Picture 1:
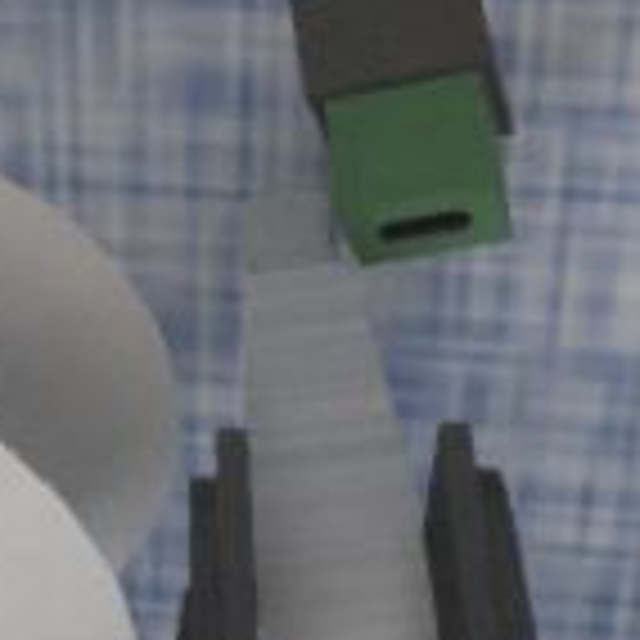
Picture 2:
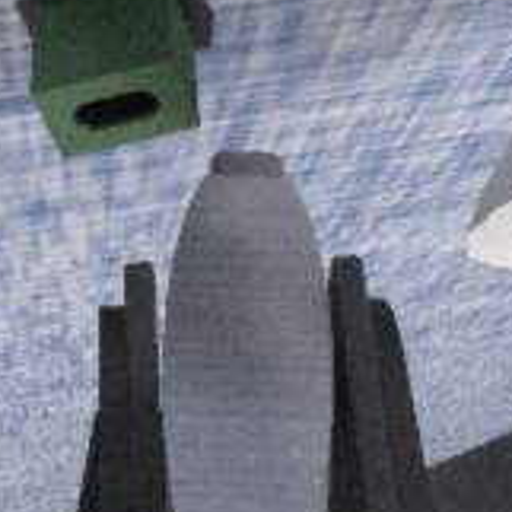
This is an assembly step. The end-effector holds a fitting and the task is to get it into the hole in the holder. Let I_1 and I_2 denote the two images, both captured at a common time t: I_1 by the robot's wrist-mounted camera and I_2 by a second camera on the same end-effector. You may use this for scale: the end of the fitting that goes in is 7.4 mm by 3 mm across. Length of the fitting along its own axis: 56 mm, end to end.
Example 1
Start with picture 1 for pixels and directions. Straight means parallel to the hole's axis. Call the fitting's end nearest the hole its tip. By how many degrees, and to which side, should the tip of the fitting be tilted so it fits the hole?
3° to the right
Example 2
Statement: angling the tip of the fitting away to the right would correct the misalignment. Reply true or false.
true
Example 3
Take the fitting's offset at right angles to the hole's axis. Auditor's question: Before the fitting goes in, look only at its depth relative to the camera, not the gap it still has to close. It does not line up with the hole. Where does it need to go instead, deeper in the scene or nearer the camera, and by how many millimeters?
Deeper in the scene, 8.4 mm
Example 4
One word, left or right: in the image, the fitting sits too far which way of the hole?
left
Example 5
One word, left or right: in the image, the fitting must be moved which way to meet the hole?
right
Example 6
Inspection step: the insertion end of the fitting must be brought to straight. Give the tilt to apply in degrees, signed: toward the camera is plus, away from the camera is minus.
-19°
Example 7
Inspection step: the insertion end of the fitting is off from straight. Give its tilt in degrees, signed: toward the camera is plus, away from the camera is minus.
19°
